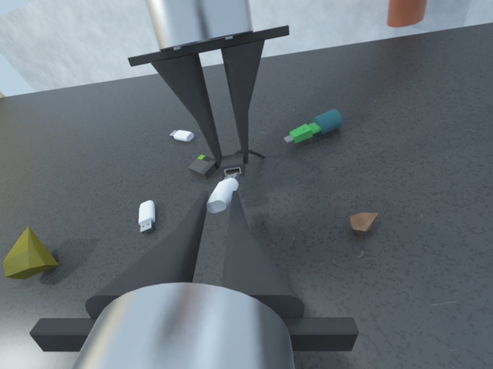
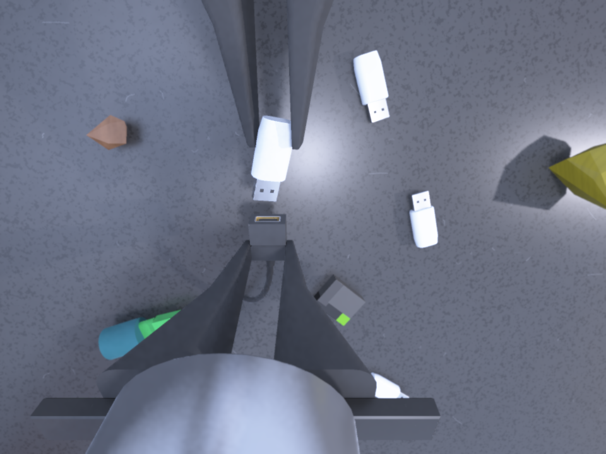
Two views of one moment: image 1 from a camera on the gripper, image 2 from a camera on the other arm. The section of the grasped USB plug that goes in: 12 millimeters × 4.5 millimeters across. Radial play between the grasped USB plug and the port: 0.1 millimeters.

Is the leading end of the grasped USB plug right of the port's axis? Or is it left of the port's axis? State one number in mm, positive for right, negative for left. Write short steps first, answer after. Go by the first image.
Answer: Tip at (232,176), port at (232,171)
Gap along the axis ≈ 12.1 mm
Pushed straight in, it lands at (233,169)
Its miss has a component of 0.7 px right
Scale that way ≈ 1.2 px/mm
Offset = 0.7 / 1.2 = 0.6 mm
So: +0.6
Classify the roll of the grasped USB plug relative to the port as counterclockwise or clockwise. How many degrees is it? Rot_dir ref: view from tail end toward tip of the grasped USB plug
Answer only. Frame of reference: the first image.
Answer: Counterclockwise, 20°
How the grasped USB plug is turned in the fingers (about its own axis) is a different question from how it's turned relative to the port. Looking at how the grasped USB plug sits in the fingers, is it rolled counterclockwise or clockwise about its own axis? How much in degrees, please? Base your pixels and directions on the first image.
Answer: Counterclockwise, 30°
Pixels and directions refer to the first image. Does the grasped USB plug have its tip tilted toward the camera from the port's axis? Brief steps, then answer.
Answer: Tip at (232,176)
30 mm back along its center line: (220,198)
If it were straight, that would be at (230,197)
The difference has a component of 2.6 px away from the camera
At about 1.21 px/mm, that's 2.6 / 1.21 = 2.1 mm
Its tail end leans asin(2.1 / 30) = 4° that way, so its tip points toward the camera
So: Yes
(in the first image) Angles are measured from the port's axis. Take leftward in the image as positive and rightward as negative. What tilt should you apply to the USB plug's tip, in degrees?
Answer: 13°
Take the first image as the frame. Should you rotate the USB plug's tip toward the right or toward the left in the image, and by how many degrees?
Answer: Toward the left, 13°
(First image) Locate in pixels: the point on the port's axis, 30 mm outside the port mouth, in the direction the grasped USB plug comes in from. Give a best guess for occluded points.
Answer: (230,190)
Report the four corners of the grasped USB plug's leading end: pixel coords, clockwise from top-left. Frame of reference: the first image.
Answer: (225,176), (237,171), (240,176), (228,181)
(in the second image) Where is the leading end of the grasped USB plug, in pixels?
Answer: (263,199)
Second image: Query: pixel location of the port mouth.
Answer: (267,218)
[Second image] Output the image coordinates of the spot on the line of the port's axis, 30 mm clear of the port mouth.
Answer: (264,163)
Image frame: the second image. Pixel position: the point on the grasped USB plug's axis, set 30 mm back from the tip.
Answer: (275,141)
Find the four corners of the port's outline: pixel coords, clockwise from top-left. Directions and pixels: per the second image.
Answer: (256,216), (279,216), (278,221), (255,221)
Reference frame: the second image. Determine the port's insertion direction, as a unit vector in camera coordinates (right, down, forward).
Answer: [0.00, 0.87, 0.50]
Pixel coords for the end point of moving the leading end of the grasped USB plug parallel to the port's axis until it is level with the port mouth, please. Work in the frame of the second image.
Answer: (265,220)
